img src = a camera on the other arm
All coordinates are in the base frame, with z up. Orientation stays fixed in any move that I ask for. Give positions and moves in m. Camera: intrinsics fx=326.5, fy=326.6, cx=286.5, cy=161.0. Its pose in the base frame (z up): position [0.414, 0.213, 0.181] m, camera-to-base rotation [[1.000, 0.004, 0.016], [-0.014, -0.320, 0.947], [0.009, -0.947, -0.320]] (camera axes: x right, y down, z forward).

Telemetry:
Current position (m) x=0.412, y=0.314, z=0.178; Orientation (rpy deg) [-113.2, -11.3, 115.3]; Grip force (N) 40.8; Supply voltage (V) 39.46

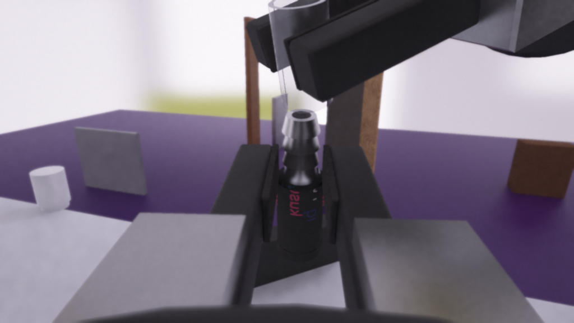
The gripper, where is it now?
x=0.412, y=0.314, z=0.178

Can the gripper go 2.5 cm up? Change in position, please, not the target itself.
x=0.000, y=0.000, z=0.025

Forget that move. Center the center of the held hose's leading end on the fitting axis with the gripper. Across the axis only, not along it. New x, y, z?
x=0.410, y=0.313, z=0.178
